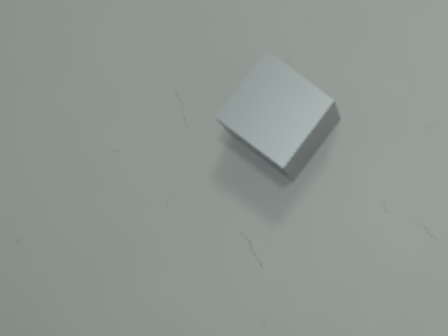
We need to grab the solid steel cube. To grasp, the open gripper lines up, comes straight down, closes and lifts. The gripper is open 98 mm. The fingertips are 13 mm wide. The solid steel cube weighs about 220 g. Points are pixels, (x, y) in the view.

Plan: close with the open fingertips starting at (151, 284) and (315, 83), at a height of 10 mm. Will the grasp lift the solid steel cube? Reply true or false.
true
